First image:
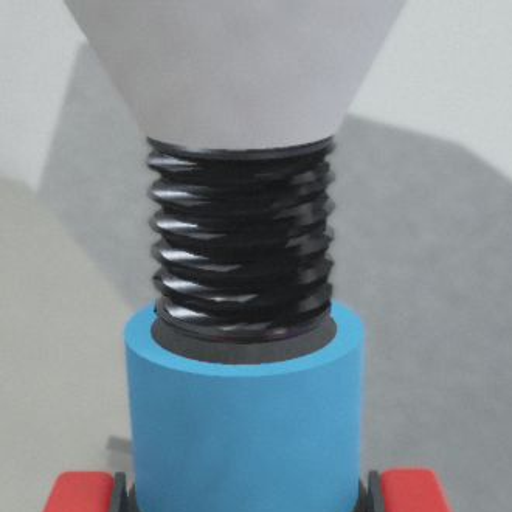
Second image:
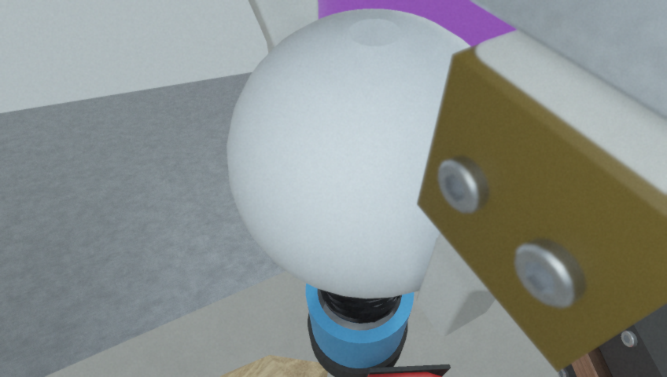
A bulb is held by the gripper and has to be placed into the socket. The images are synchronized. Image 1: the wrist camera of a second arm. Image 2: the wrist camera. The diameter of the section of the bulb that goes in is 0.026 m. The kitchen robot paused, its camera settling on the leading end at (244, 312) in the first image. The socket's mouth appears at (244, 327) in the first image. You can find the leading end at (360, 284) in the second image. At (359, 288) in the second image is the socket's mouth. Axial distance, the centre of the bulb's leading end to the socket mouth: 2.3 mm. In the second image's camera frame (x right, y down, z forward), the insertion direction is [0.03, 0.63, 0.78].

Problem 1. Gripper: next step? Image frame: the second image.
It's lined up and straight, so slide it straight in.
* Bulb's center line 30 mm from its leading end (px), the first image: (239, 94)
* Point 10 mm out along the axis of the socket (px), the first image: (242, 260)
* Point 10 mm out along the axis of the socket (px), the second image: (360, 273)
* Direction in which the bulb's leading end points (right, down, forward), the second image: [0.03, 0.62, 0.78]
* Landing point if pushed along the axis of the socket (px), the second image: (359, 287)
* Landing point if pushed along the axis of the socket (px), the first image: (244, 327)
